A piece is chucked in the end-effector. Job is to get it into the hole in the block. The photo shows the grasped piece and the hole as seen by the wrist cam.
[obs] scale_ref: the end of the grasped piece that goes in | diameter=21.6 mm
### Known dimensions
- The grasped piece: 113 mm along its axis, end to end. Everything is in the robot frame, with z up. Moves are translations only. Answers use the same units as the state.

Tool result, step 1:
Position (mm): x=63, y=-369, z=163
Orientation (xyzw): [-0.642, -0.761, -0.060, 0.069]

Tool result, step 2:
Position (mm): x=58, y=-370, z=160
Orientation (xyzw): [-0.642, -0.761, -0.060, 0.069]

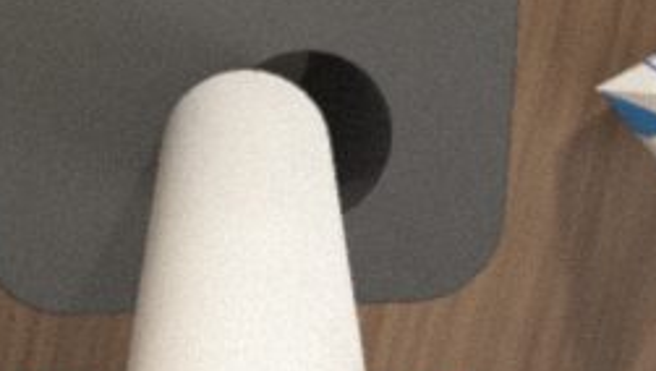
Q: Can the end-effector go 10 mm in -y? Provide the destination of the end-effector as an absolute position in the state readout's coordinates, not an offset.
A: x=58, y=-380, z=160
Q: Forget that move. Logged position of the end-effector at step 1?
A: x=63, y=-369, z=163
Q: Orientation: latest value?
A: [-0.642, -0.761, -0.060, 0.069]
